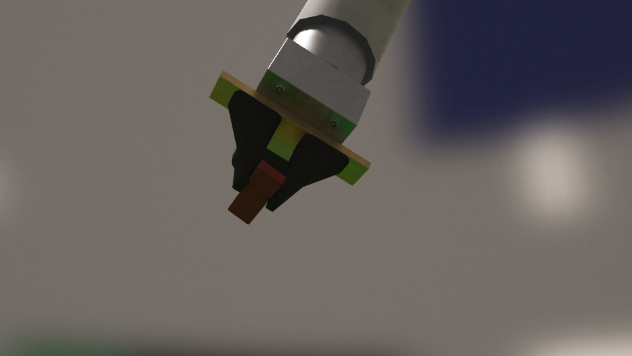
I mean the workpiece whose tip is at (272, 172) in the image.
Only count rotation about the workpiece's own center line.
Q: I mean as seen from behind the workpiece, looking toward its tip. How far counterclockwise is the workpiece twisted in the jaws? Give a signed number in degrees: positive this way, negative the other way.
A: 6.2
